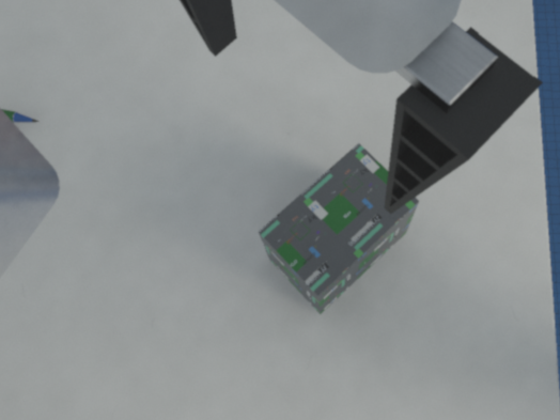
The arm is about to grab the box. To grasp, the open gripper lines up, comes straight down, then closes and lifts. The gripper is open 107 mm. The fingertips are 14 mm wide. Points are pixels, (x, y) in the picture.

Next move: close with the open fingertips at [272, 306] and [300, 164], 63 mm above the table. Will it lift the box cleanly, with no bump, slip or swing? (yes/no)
no
